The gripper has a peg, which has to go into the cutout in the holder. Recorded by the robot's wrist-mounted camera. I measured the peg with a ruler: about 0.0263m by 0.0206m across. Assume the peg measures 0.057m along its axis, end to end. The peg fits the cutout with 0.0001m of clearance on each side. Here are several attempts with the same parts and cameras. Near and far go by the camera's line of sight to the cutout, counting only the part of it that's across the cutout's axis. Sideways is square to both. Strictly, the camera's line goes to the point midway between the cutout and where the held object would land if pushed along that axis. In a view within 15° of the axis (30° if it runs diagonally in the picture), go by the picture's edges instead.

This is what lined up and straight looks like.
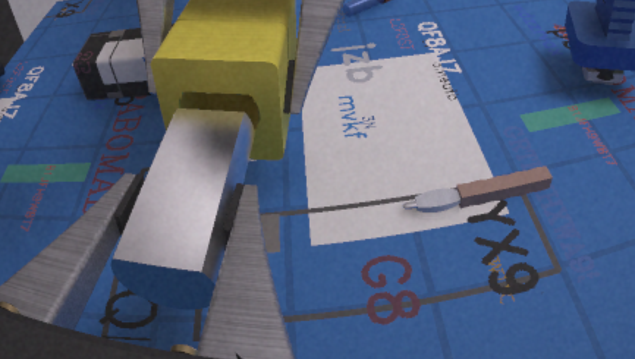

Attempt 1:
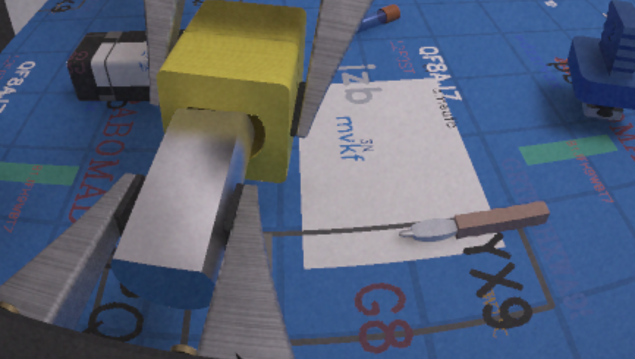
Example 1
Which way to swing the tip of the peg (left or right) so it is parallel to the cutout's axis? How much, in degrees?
Right, 1.4 deg
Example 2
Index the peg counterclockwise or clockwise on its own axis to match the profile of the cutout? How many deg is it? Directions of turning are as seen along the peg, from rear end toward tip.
Clockwise, 4.3 deg
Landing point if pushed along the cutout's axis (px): (213, 127)

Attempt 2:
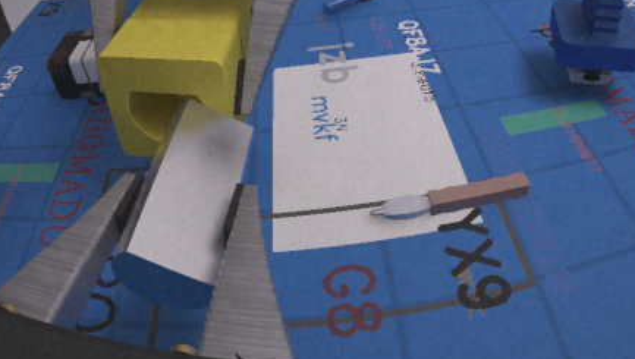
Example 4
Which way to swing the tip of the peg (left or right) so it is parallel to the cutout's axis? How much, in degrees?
0.0 deg
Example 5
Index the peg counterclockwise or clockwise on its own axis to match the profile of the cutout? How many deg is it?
Counterclockwise, 28.3 deg
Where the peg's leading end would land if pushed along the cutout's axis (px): (213, 128)

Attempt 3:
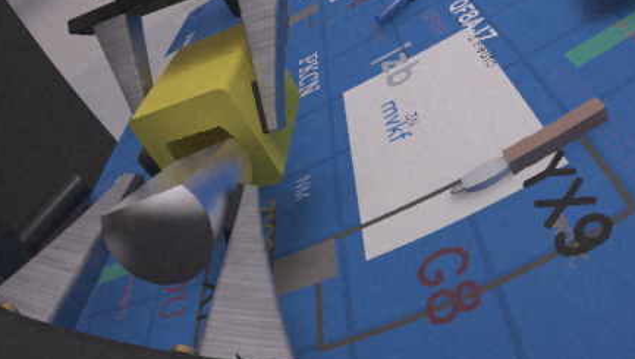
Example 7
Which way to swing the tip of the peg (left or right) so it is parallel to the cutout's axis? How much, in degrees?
Left, 7.5 deg
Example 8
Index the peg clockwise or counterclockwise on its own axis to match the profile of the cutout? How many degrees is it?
Clockwise, 0.8 deg
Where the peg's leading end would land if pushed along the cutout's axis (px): (217, 156)
